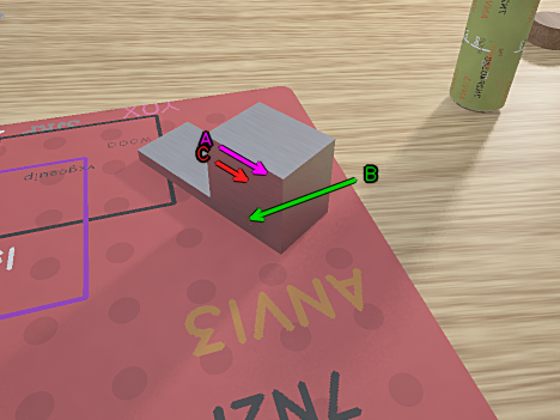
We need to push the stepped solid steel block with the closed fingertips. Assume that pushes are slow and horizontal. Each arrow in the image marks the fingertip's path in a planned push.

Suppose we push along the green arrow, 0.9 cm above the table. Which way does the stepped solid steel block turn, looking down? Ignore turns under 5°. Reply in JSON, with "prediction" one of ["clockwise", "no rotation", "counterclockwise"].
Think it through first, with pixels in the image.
The push goes from (354, 180) to (252, 218).
In the image, it goes mostly left.
The center of mass is at (256, 172). Projected to the push's height, it's at (256, 193).
The push's line passes below the center of mass.
Pushing left, below the center of mass, turns it clockwise.
Answer: {"prediction": "clockwise"}
